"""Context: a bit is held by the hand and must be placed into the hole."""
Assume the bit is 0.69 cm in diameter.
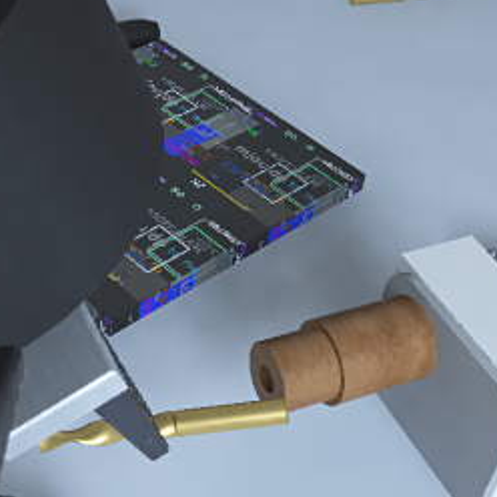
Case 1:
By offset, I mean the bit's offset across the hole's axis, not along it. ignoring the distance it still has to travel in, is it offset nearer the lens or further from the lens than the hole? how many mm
nearer the lens, 17 mm
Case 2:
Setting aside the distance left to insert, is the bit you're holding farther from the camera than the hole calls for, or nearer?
Nearer
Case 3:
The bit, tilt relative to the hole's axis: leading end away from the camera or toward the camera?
toward
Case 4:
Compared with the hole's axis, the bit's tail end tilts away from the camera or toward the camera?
away
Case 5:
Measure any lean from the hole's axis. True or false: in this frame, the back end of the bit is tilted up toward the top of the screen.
True
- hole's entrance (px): (266, 379)
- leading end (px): (287, 410)
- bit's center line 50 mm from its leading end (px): (96, 433)
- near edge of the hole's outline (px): (272, 377)
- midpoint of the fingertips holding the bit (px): (151, 435)
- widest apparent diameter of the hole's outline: 30 px
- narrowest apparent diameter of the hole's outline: 12 px
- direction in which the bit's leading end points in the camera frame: [0.99, -0.13, -0.08]
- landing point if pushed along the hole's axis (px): (302, 405)
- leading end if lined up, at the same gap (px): (252, 383)
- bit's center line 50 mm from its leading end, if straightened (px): (105, 467)
